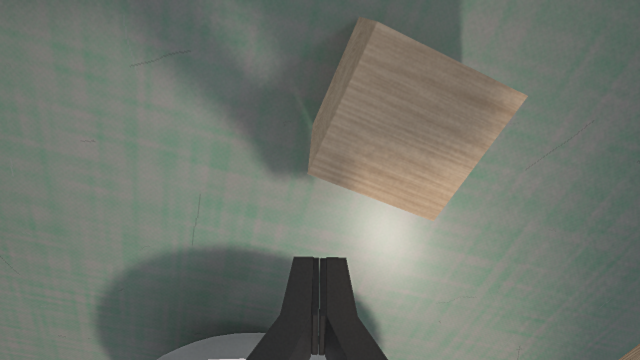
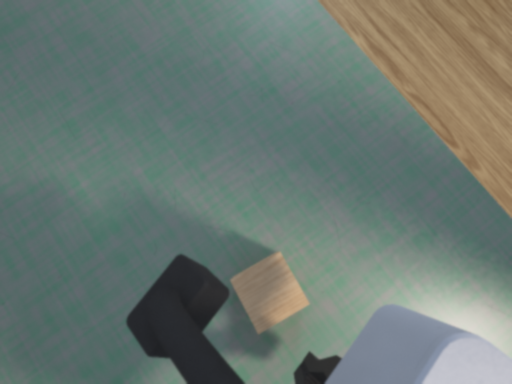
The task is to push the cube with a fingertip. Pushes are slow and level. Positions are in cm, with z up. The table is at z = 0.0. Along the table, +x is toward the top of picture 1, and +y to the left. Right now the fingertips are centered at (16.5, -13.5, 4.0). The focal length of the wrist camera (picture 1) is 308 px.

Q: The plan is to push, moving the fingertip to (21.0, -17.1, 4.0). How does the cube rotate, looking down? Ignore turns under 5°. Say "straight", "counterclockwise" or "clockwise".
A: counterclockwise

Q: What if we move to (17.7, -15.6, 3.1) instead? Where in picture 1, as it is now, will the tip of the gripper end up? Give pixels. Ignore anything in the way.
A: (374, 239)

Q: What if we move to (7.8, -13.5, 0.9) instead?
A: (320, 341)

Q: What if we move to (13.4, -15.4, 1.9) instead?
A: (358, 291)

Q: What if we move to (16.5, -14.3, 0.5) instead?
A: (337, 223)
